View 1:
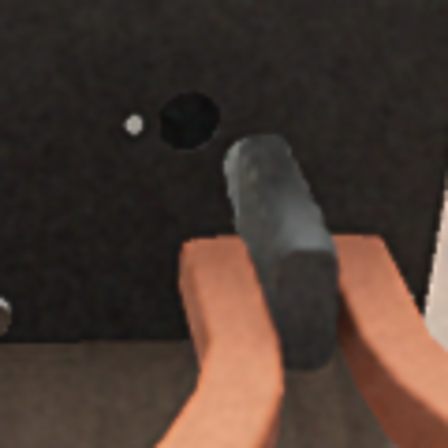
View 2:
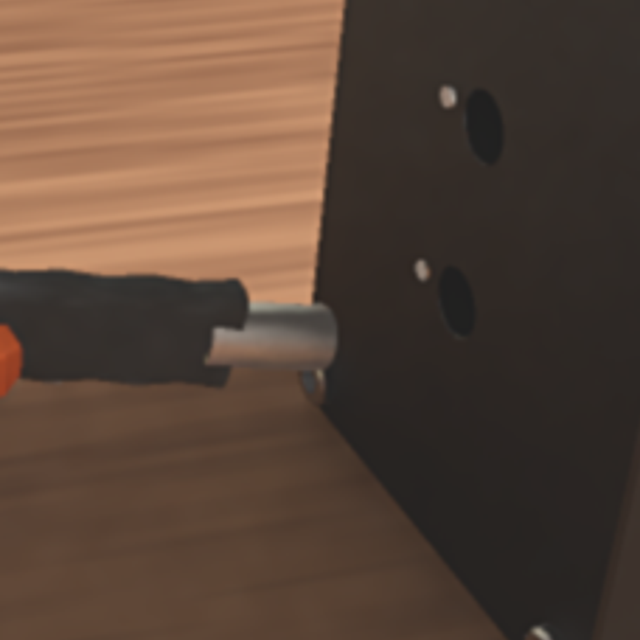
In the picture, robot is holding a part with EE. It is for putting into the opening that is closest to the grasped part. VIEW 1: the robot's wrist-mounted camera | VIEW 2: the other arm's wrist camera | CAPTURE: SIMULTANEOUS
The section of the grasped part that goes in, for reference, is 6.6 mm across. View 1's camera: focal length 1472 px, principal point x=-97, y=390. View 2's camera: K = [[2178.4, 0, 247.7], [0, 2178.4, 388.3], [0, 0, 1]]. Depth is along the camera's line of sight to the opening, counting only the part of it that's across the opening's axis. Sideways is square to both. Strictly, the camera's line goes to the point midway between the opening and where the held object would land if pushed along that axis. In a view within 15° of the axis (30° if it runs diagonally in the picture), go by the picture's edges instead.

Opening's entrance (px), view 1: x=189, y=122
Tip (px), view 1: x=253, y=165
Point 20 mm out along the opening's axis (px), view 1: x=212, y=194
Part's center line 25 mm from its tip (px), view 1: x=275, y=225
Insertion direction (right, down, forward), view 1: [0.03, -0.55, 0.83]
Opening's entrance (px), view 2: x=456, y=302
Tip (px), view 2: x=322, y=338
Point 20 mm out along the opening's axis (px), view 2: x=285, y=338
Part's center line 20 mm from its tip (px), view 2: x=136, y=329
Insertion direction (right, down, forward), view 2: [0.90, -0.20, 0.39]
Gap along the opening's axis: 18.4 mm
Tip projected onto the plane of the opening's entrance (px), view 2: x=481, y=304
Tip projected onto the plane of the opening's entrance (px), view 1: x=228, y=100

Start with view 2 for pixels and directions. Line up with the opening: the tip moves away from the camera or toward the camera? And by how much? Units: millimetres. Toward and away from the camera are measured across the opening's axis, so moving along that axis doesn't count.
Away, 5.3 mm

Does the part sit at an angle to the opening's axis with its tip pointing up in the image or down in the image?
Down

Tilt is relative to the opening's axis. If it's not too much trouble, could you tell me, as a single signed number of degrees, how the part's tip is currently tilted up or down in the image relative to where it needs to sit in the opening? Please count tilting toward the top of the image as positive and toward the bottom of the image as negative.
-13°

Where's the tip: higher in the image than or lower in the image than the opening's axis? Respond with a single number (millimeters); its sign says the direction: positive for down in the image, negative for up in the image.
0.7

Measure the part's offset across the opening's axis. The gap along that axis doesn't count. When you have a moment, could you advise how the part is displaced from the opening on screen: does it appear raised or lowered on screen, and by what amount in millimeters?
Lowered, 0.7 mm

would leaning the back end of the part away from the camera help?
yes

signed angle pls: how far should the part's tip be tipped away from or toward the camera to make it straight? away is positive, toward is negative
-3°

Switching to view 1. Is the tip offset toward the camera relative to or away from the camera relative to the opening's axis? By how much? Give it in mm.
Toward, 0.8 mm

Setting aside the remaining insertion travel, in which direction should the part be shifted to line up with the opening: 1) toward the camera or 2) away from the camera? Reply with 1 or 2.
2
